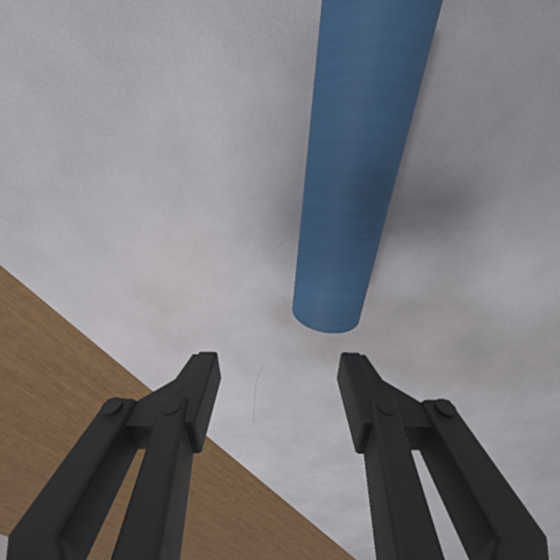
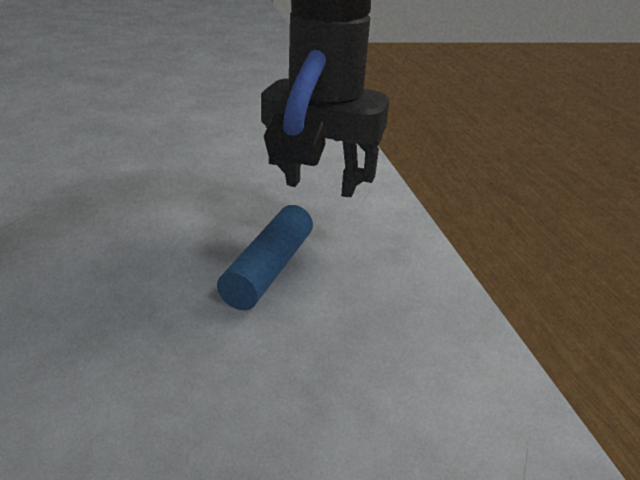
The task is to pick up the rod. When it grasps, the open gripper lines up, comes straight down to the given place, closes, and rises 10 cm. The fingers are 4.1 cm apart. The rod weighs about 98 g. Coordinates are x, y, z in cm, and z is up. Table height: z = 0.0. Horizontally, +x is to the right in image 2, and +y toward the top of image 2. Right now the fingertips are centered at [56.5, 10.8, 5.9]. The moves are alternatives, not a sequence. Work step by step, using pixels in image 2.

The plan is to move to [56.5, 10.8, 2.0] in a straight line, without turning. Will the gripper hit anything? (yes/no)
Path of the gripper's tip: [320, 188] to [317, 227]
Height above the table: 5.9 cm to 2.0 cm
After 2.5 cm, a finger hits the rod at [295, 205].
Answer: yes

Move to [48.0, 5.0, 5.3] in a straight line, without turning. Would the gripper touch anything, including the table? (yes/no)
Path of the gripper's tip: [320, 188] to [211, 224]
Height above the table: 5.9 cm to 5.3 cm
Nothing is in the way.
Answer: no

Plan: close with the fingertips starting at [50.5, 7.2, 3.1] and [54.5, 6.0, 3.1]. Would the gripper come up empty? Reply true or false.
Open fingertips: [247, 235] and [293, 245]
Their height above the table: 3.1 cm
Way in: clear.
The fingers overlap it by 0.3 cm from their tips.
They meet a corner or a slope.
That's too steep for friction to hold.
Answer: true
